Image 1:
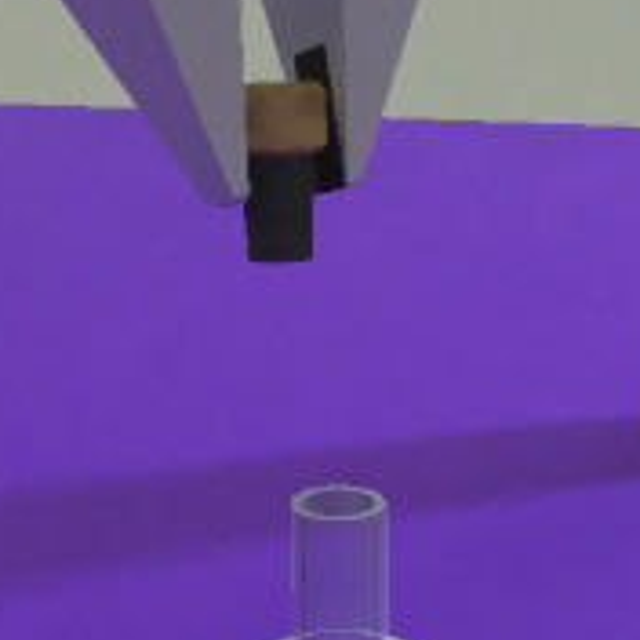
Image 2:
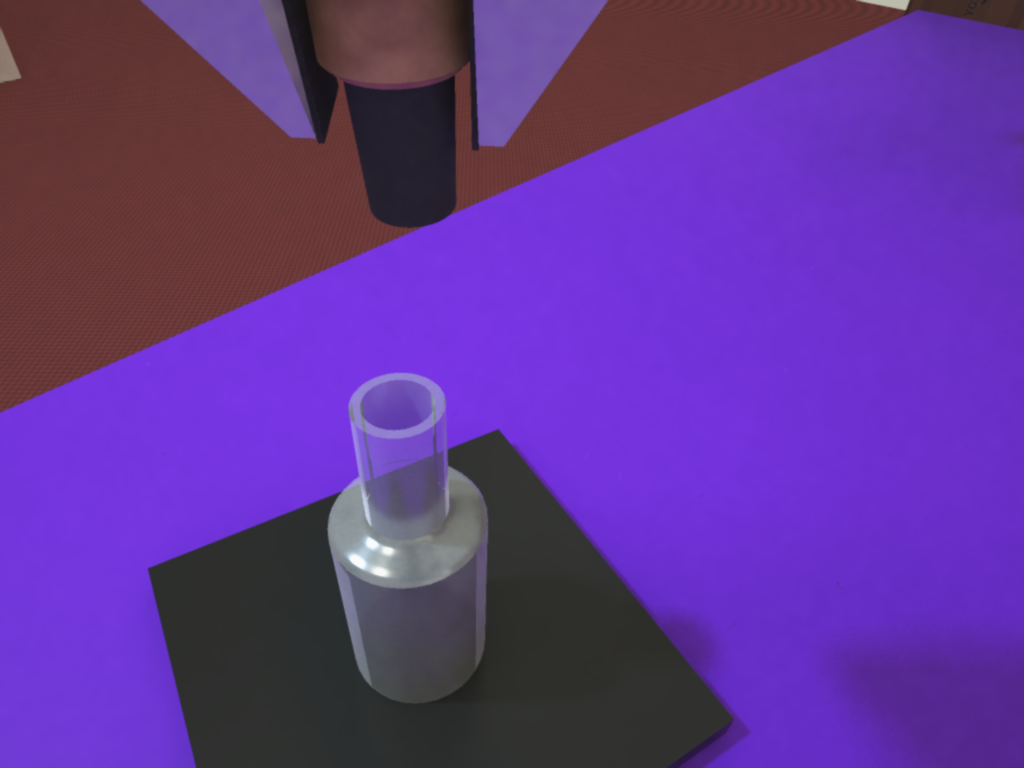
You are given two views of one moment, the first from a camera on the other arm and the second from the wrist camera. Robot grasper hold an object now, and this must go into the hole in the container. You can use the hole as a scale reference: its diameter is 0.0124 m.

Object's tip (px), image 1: (280, 258)
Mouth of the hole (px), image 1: (338, 502)
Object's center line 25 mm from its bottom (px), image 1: (273, 97)
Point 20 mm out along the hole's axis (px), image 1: (337, 387)
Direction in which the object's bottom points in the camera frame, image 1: [0.03, 0.95, 0.32]
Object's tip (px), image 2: (413, 203)
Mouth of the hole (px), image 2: (397, 404)
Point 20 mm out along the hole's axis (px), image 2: (387, 305)
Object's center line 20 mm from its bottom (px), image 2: (394, 27)
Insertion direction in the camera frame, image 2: [-0.04, 0.75, 0.66]
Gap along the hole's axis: 4.05 cm
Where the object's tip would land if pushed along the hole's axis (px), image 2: (427, 437)
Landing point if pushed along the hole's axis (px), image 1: (286, 495)
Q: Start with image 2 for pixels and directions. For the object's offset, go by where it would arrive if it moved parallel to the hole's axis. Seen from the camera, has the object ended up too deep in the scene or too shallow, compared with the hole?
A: Too shallow
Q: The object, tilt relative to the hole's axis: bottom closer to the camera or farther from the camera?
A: Farther
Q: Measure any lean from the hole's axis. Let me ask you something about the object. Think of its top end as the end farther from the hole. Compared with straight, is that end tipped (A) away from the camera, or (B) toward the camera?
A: B
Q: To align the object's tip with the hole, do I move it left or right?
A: Left
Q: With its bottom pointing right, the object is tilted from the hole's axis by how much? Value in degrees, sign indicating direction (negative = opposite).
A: 3
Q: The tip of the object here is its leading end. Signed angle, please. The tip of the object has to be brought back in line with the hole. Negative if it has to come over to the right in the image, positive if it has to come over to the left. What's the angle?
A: 3°
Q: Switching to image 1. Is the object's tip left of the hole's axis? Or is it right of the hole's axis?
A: Left
